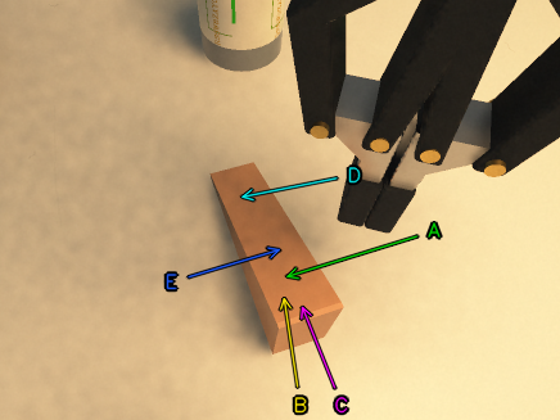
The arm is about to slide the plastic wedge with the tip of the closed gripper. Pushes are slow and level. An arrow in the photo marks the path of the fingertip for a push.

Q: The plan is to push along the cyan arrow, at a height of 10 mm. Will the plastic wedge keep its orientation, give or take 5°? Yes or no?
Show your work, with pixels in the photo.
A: The push goes from (336, 178) to (242, 196).
In the photo, it goes mostly left.
The center of mass is at (273, 262). Projected to the push's height, it's at (272, 267).
The push's line passes above the center of mass.
Pushing left, above the center of mass, turns it counterclockwise.
Answer: No
